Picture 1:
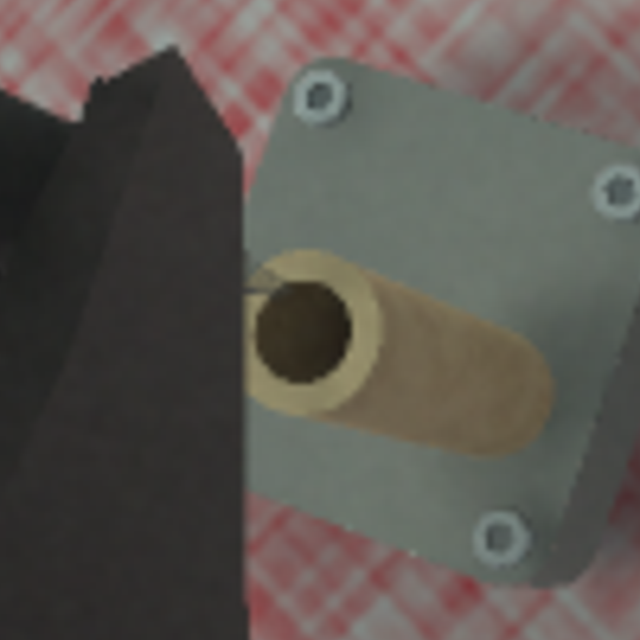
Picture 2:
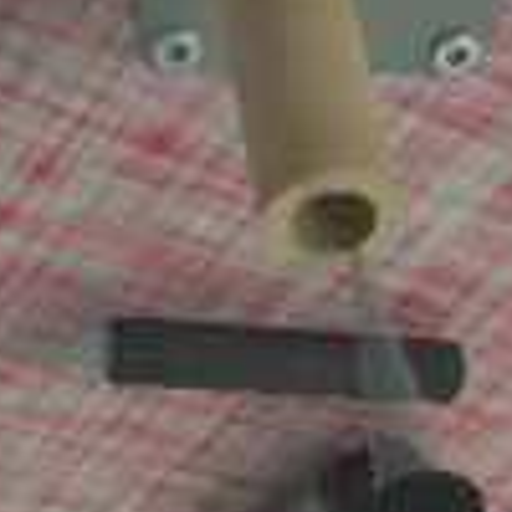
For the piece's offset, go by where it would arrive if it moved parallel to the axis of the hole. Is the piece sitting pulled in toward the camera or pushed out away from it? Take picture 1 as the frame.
Pushed out away from the camera, 2.7 mm.

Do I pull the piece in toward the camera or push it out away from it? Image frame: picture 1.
Pull it in toward the camera, 2.7 mm.

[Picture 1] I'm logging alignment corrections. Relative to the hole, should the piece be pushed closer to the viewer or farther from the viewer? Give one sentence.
It should be pushed closer to the viewer.

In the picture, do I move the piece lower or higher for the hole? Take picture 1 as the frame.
Move it lower in the picture.
